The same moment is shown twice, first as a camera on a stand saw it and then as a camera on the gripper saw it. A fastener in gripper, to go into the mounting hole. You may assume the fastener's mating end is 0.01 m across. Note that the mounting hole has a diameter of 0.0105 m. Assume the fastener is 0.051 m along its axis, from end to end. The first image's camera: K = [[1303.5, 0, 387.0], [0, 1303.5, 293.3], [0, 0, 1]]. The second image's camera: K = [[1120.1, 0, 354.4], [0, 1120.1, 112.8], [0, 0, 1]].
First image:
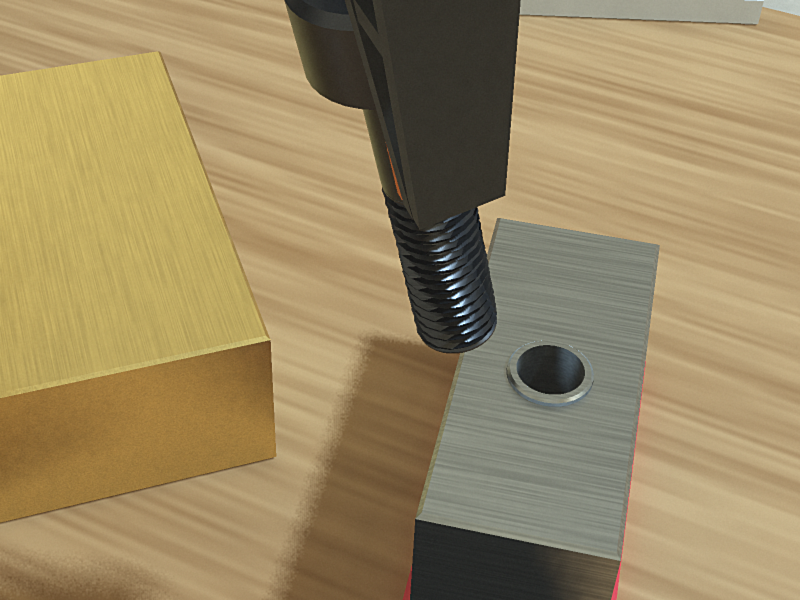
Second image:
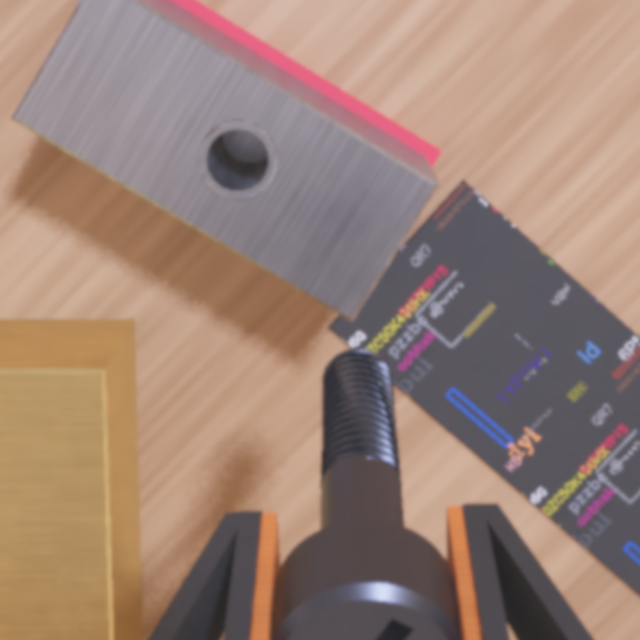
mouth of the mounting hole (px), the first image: [550, 369]
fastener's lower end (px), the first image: [457, 324]
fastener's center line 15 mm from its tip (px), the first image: [438, 236]
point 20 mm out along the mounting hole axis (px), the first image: [566, 272]
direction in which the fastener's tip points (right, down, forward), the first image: [0.18, 0.67, 0.72]
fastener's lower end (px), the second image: [357, 376]
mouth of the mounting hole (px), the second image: [237, 160]
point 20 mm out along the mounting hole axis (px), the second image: [226, 182]
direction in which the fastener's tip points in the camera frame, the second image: [-0.02, -0.33, 0.94]
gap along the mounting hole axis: 34.8 mm
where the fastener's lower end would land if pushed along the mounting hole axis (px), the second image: [353, 304]
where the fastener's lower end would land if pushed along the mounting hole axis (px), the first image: [441, 504]
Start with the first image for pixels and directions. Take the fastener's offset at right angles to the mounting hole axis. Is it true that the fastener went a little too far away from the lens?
No
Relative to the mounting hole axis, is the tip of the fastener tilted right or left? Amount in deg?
right, 11 degrees
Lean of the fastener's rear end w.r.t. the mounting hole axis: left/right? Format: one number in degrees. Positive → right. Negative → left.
-11
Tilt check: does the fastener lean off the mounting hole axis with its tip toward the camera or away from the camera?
away
